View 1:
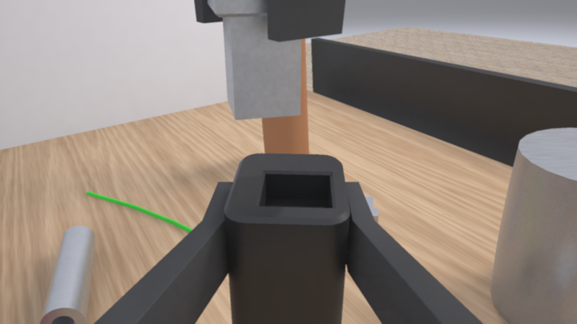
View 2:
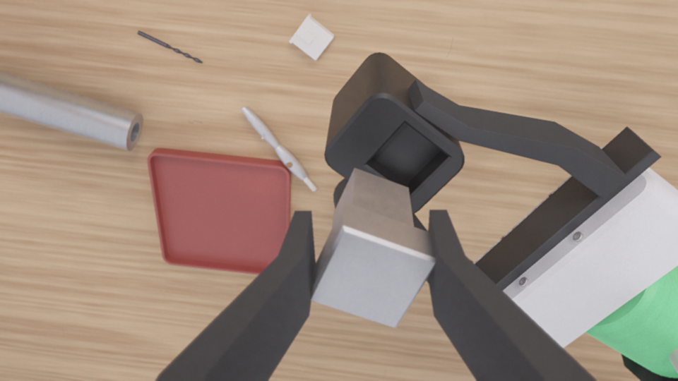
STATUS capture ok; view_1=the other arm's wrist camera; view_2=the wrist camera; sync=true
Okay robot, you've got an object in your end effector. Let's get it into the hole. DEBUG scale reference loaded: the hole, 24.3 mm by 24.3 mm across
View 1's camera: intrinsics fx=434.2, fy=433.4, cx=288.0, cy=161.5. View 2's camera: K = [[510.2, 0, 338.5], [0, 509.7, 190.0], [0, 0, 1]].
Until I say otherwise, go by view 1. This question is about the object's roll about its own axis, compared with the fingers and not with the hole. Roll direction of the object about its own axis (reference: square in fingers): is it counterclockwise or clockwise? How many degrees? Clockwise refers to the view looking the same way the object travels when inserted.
clockwise, 24°

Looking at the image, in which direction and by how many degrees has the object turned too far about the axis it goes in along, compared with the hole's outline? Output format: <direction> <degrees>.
counterclockwise 16

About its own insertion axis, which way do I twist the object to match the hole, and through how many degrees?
Clockwise, through 16 degrees.

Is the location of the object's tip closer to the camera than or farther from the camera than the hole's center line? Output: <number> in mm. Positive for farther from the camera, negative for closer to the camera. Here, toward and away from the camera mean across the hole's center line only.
10.8

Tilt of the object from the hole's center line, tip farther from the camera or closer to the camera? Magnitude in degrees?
0°

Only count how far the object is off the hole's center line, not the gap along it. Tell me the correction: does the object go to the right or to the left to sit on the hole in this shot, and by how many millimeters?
To the right, 11.9 millimeters
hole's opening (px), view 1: (296, 187)
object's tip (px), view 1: (262, 107)
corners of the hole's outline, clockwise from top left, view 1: (265, 171), (329, 172), (333, 206), (258, 204)
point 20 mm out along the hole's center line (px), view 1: (297, 134)
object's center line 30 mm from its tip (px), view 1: (260, 17)
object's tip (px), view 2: (370, 200)
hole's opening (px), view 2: (407, 161)
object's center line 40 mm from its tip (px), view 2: (370, 268)
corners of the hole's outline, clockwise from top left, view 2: (404, 123), (449, 157), (409, 196), (366, 165)
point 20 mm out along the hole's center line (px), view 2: (411, 185)
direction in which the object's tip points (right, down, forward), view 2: [0.05, -0.50, 0.86]
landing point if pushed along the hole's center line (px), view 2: (369, 168)
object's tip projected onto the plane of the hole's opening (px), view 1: (263, 173)
